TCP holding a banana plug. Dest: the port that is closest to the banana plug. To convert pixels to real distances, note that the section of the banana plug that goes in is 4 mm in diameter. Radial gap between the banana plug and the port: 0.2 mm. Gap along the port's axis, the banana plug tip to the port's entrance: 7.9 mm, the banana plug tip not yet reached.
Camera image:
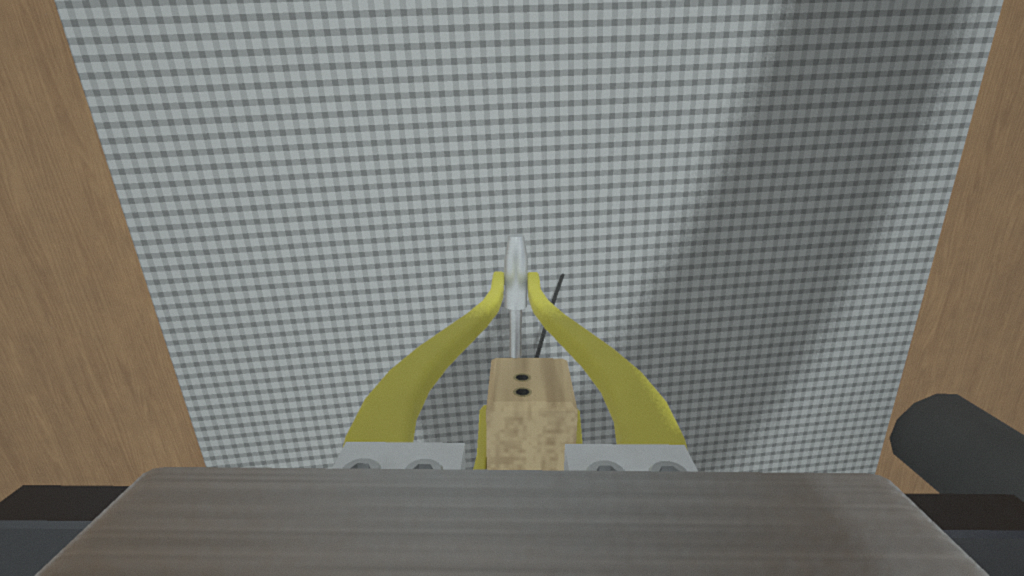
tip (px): x=515, y=356
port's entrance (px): x=522, y=377
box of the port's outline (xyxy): [515, 374, 528, 380]
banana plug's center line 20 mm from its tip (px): x=515, y=300
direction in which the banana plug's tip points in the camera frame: [0.00, 0.95, 0.32]
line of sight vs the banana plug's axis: 64°
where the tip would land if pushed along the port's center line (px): x=515, y=378
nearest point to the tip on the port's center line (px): x=522, y=356
